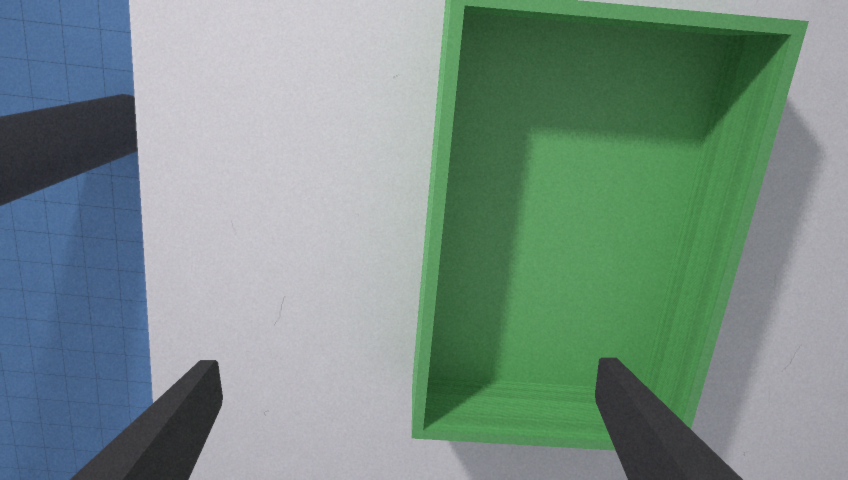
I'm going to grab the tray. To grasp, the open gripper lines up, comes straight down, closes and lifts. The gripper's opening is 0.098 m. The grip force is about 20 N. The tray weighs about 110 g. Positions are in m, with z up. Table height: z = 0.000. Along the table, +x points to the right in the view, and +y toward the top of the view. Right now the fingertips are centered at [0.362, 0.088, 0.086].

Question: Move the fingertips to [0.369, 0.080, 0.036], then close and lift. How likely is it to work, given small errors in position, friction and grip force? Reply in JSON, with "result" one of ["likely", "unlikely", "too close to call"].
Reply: {"result": "too close to call"}

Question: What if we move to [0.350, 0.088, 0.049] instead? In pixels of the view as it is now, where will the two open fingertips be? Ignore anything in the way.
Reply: [222, 315] and [527, 313]

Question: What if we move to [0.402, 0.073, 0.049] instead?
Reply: [385, 354] and [679, 352]

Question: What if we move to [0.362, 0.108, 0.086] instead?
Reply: [211, 312] and [604, 310]

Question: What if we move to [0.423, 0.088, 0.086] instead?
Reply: [457, 378] and [830, 375]
